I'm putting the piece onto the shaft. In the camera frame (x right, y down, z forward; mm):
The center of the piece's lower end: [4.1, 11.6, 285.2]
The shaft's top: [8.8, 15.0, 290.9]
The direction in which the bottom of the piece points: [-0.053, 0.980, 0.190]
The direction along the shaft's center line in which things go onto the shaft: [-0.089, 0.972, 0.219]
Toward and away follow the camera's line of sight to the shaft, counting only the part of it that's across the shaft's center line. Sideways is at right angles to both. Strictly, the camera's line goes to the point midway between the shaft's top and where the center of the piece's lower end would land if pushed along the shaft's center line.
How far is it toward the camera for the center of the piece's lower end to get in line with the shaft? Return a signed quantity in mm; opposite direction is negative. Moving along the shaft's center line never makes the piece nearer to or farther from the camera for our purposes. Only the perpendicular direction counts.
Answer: -5.1
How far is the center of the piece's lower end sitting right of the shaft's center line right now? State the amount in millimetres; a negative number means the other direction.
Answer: -4.9
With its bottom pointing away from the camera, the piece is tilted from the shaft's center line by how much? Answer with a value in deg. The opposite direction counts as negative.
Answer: -2
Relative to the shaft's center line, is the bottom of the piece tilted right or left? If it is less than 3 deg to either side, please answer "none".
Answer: none
